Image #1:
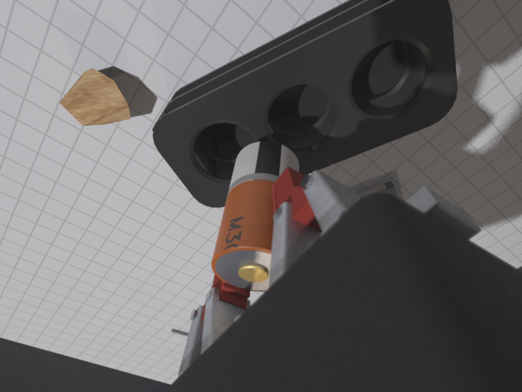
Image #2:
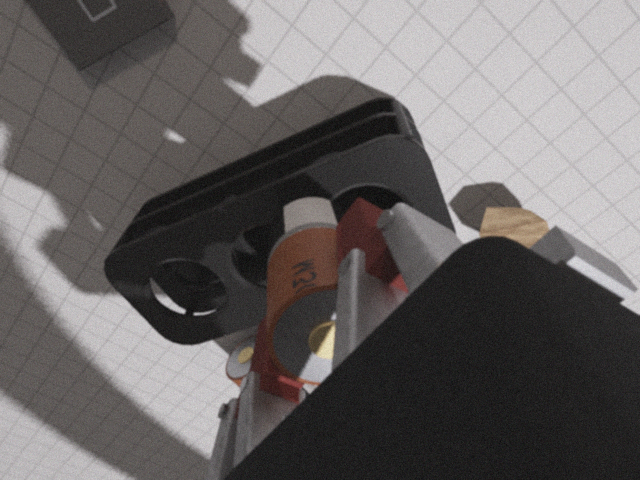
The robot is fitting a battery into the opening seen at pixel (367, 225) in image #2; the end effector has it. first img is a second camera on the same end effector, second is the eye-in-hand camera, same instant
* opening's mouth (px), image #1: (225, 154)
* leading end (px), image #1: (267, 166)
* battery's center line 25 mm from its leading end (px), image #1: (262, 202)
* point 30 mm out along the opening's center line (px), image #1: (221, 186)
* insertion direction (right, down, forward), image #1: [-0.02, -0.60, 0.80]
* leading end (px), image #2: (311, 237)
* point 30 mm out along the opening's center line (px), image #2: (372, 273)
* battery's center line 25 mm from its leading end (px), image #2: (317, 269)
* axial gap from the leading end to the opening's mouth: 10.9 mm
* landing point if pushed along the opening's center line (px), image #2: (312, 222)
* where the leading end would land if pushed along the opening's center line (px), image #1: (266, 156)

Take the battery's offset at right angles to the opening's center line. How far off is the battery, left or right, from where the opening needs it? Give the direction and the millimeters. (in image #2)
22.0 mm left

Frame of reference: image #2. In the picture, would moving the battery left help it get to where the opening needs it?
No

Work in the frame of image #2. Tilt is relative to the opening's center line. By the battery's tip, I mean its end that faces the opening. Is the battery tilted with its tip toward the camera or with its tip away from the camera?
It's tilted 9° with its tip away from the camera.

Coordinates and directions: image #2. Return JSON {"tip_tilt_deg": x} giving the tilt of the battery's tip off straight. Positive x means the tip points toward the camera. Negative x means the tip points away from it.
{"tip_tilt_deg": -9}

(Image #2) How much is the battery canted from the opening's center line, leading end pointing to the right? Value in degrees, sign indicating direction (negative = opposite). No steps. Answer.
-7

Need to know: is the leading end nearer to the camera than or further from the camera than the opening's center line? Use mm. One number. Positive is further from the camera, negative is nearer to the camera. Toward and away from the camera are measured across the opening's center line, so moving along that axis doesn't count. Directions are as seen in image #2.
-2.5

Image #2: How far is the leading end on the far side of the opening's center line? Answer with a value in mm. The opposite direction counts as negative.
-2.5

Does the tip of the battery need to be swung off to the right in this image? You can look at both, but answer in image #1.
No.

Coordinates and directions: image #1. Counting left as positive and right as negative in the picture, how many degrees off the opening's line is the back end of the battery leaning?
6°
